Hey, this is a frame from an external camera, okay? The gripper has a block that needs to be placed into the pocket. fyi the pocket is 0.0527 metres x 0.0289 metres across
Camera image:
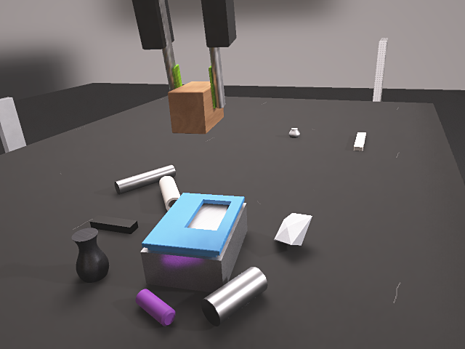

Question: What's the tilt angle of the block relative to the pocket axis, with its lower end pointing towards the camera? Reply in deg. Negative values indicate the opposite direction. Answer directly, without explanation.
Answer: 0
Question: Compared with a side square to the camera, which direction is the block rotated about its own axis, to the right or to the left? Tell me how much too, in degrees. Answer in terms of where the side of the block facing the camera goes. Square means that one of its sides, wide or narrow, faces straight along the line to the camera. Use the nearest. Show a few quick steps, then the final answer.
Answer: Across its lower end, its midline runs from [184, 124] to [214, 125]
Square to the camera, that would run from [183, 126] to [215, 123]
So it's rolled about 20° to the left
Final answer: Left, 20 degrees
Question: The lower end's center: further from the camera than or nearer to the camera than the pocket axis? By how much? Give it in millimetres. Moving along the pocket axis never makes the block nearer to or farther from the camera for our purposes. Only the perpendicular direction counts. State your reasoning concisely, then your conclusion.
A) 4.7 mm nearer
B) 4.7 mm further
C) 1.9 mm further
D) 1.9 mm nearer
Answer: Lower end at [199, 125], pocket at [209, 213]
Gap along the axis ≈ 83.7 mm
Pushed straight in, it lands at [207, 216]
Its miss has a component of 2.6 px nearer to the camera
Scale that way ≈ 0.55 px/mm
Offset = 2.6 / 0.55 = 4.7 mm
Final answer: A
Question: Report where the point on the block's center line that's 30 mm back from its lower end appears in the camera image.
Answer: [196, 86]
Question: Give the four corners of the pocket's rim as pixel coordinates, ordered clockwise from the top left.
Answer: [203, 199], [231, 201], [216, 230], [183, 227]
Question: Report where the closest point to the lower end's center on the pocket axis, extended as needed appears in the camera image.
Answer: [201, 123]
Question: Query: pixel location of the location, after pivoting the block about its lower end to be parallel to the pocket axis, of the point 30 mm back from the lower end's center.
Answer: [196, 87]
